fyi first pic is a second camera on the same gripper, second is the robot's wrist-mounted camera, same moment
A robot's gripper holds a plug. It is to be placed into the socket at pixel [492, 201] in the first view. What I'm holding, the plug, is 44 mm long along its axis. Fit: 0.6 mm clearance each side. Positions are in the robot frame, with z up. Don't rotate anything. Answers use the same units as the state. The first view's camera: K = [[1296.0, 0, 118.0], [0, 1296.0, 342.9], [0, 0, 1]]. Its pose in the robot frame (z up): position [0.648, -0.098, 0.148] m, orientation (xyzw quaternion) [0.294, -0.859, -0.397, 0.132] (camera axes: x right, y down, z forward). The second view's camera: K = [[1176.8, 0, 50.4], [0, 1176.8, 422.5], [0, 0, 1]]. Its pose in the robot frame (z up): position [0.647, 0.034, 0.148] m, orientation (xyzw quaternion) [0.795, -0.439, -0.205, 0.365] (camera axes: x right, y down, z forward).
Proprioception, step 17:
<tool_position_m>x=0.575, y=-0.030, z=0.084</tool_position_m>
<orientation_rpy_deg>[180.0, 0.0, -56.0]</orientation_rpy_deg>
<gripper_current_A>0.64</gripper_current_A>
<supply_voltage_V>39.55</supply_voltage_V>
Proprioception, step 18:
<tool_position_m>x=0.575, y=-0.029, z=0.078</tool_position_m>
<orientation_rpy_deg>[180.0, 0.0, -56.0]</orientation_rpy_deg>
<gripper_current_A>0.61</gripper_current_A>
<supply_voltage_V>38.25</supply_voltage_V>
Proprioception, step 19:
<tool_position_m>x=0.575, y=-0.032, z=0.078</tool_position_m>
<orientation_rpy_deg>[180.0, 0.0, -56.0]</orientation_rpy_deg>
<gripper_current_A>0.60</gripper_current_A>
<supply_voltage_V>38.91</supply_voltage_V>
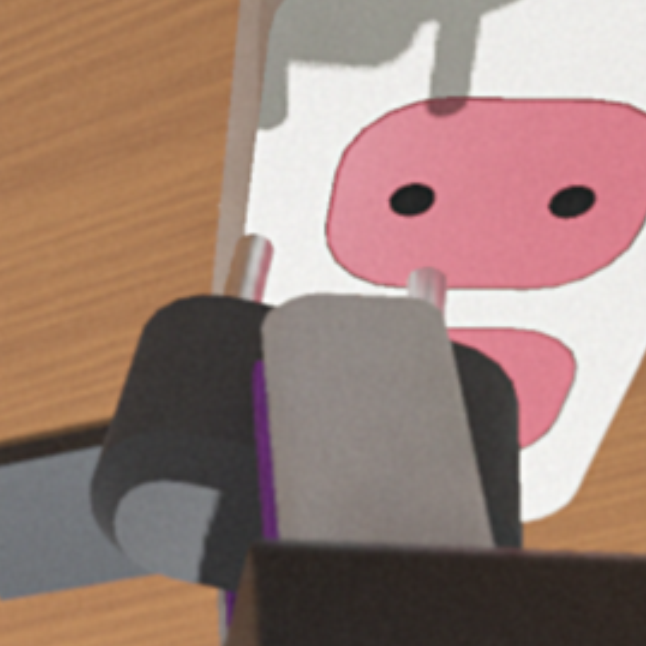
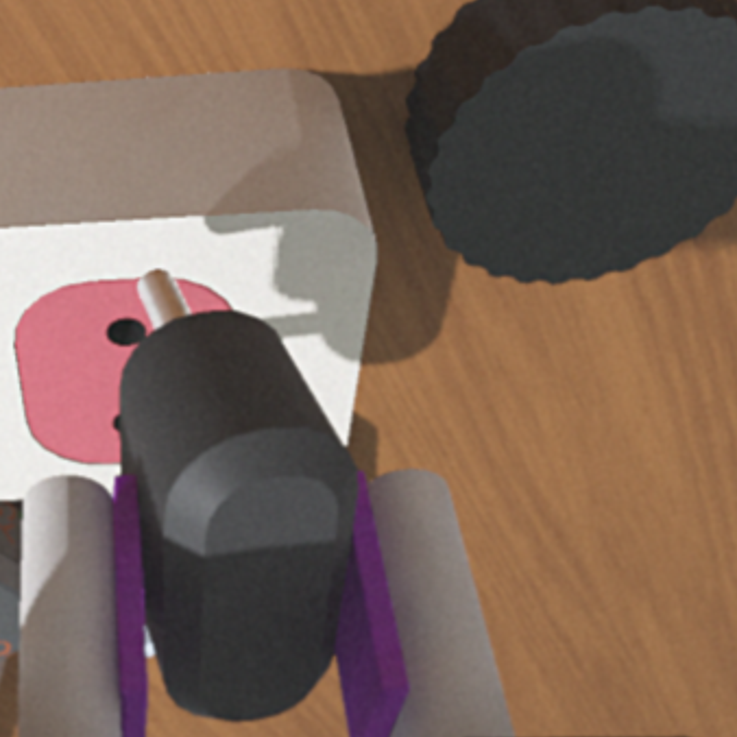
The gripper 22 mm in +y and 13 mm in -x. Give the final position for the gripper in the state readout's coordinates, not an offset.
x=0.562, y=-0.010, z=0.078
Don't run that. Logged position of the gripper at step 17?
x=0.575, y=-0.030, z=0.084
